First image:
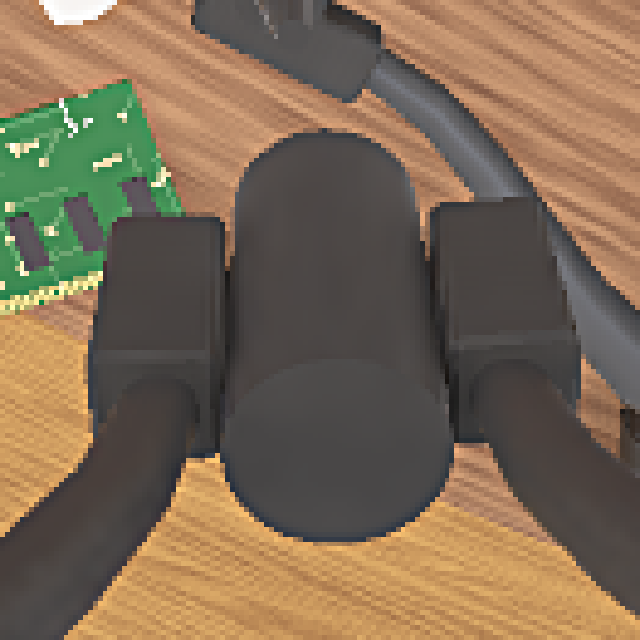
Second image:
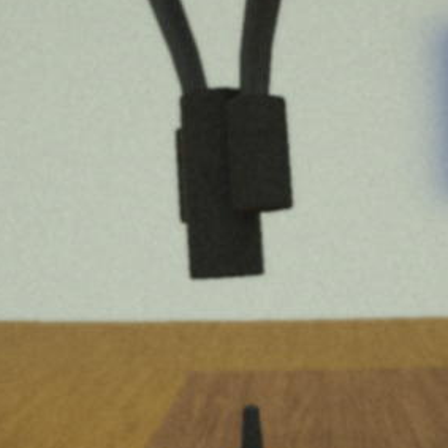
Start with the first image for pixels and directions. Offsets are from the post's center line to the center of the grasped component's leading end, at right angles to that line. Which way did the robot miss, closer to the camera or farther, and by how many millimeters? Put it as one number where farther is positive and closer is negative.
+3.6 mm

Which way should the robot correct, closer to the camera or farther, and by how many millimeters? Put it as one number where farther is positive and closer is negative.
-3.6 mm

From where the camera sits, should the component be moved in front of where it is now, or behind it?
in front

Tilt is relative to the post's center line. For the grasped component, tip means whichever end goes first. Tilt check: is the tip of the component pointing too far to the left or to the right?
right

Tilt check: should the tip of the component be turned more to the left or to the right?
left

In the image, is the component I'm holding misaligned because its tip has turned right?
Yes

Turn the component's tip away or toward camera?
toward

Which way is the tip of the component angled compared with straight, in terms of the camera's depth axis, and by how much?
Away from the camera, 1.9°

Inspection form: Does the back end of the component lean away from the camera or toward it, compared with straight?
The back end leans 1.9° toward the camera.

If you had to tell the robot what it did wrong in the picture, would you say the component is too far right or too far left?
I'd say it's too far left.

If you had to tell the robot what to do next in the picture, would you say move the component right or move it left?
I'd say move it right.

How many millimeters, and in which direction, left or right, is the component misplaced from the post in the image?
0.9 mm, left
